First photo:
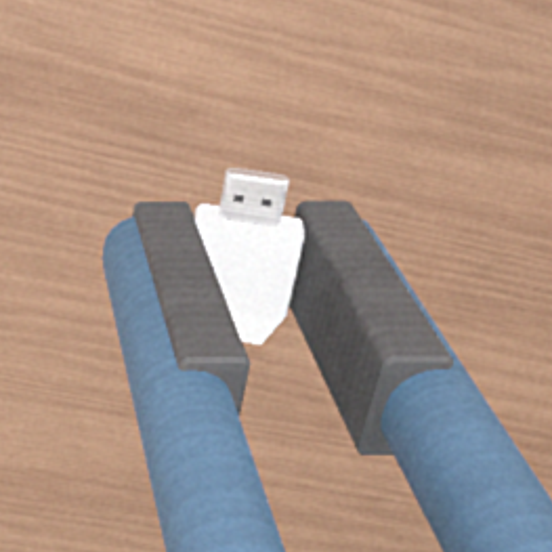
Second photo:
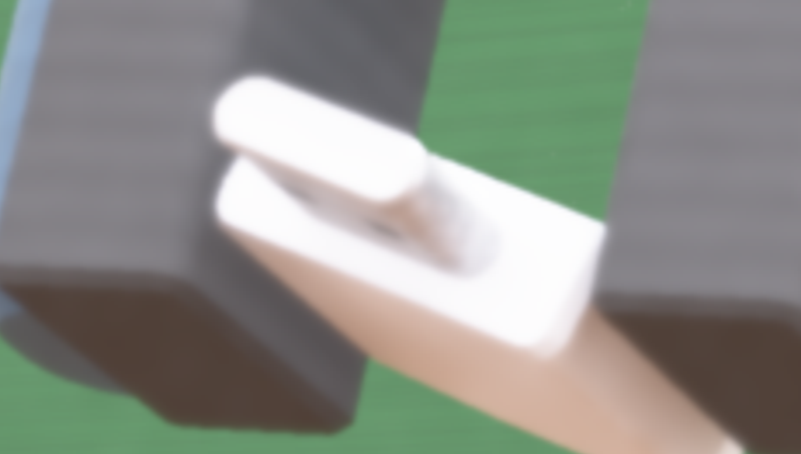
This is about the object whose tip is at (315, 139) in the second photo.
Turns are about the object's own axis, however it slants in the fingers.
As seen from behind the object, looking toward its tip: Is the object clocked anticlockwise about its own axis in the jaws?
Yes
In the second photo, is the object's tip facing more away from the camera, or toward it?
Toward
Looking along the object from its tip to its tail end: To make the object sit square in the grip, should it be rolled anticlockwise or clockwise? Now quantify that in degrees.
Anticlockwise, 18°
